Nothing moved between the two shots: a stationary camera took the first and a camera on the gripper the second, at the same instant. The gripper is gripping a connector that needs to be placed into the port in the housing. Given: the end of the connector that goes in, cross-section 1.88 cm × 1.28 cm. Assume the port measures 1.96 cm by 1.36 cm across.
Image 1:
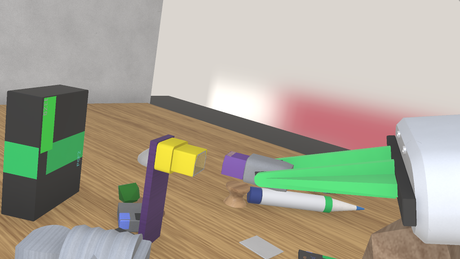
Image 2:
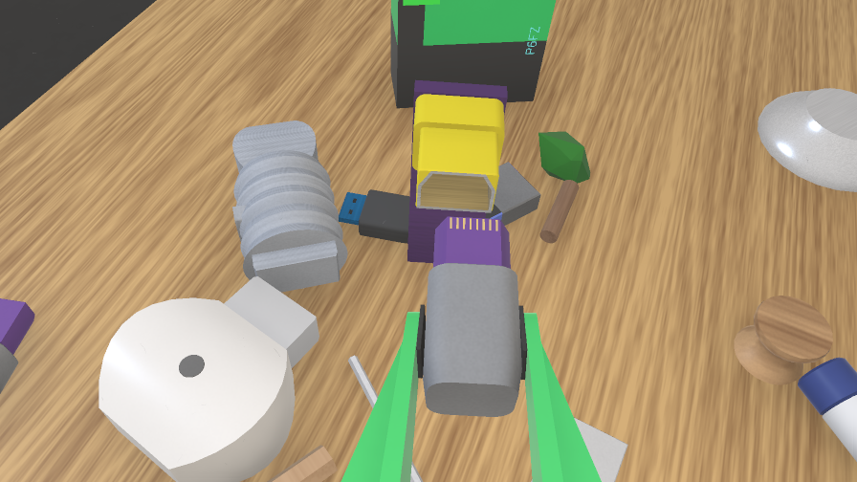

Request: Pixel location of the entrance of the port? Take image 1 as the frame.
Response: x=200, y=162
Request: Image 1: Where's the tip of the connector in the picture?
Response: x=226, y=161
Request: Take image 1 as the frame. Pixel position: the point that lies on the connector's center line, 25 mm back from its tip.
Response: x=260, y=170
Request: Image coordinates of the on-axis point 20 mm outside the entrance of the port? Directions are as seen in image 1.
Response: x=226, y=169
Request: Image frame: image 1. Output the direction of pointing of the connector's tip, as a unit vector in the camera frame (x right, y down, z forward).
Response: [-0.94, -0.22, 0.27]
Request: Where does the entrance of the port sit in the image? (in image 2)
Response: x=456, y=192
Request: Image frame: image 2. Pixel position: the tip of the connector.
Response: x=471, y=233
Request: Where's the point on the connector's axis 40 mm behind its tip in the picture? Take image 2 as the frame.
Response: x=471, y=376
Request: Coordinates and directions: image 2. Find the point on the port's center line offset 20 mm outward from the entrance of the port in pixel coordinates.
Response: x=454, y=249
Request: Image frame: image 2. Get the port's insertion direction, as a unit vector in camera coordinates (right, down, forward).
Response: [0.04, -0.79, 0.62]
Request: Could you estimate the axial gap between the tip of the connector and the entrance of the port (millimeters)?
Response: 18.0 mm
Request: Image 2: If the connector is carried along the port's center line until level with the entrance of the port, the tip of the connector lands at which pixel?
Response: x=471, y=182
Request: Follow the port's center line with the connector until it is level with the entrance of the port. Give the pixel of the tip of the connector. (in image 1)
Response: x=203, y=155
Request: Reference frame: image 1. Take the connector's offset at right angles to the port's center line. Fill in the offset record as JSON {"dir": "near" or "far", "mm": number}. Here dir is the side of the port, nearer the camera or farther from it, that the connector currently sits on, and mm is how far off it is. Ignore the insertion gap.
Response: {"dir": "far", "mm": 2.3}
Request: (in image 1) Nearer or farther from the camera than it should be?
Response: farther
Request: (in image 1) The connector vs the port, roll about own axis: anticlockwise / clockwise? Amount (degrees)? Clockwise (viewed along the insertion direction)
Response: Anticlockwise, 1 degree
